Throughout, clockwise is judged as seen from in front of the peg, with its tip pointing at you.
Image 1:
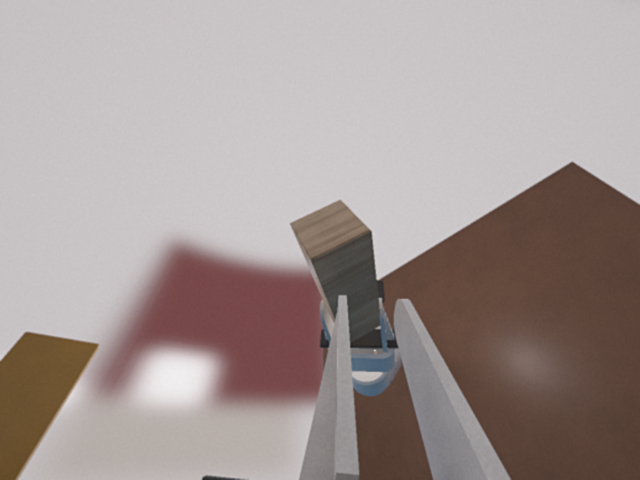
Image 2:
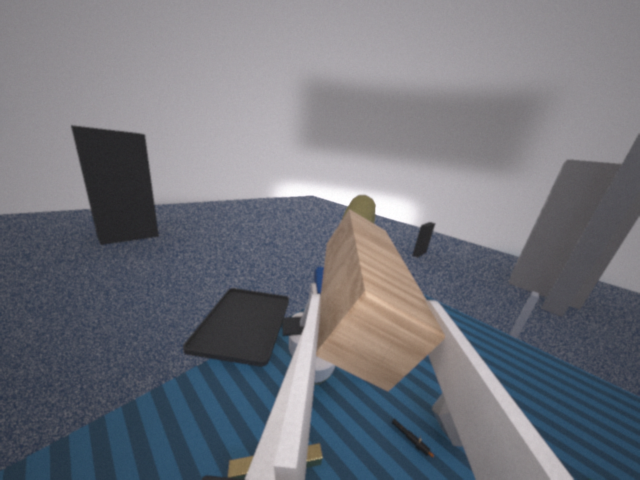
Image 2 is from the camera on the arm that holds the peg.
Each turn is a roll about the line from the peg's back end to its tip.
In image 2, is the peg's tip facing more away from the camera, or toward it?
away

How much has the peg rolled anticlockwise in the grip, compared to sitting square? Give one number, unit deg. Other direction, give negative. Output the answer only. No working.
29

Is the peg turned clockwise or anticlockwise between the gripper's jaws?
anticlockwise
